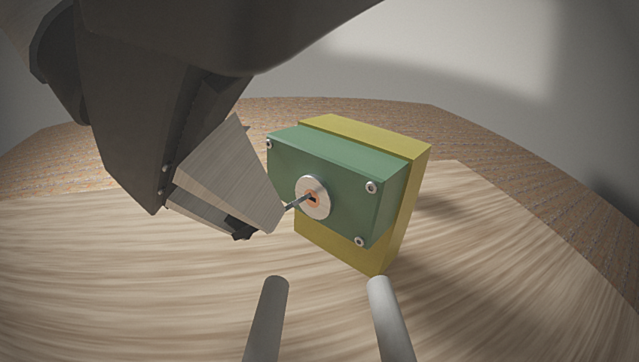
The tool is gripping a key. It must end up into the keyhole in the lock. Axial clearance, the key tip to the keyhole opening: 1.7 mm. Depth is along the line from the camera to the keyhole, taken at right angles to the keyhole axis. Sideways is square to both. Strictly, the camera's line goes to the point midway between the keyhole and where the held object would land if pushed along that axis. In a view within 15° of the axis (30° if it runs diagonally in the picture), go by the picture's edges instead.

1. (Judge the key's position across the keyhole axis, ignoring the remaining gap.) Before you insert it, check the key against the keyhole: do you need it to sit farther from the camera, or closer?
Farther

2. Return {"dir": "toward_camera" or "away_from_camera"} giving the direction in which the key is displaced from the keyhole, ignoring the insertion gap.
{"dir": "toward_camera"}

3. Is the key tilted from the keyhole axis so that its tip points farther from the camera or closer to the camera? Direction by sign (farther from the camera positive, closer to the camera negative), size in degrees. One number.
1

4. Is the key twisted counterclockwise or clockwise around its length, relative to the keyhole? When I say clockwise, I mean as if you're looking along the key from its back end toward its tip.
Counterclockwise

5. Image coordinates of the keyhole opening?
(311, 198)

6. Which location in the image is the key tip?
(310, 194)

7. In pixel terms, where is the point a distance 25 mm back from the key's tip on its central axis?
(279, 212)

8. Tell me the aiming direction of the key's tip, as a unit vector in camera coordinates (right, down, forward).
[0.63, -0.33, 0.70]

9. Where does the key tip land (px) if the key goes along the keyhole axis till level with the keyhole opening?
(312, 193)

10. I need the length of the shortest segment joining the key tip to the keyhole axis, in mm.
4
